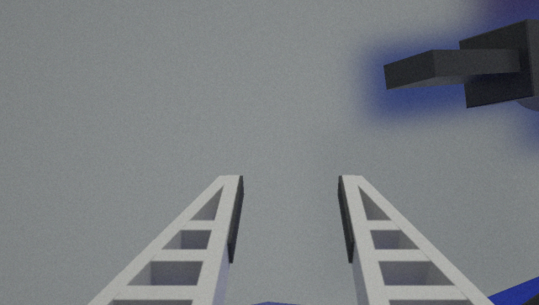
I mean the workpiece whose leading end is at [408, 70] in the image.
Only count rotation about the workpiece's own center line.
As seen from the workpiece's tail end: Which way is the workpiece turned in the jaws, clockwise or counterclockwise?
clockwise
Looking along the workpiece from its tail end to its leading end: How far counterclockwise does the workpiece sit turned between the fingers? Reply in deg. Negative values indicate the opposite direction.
-22
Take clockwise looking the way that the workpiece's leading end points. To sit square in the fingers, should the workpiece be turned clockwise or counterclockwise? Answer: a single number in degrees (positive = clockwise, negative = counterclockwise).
-22
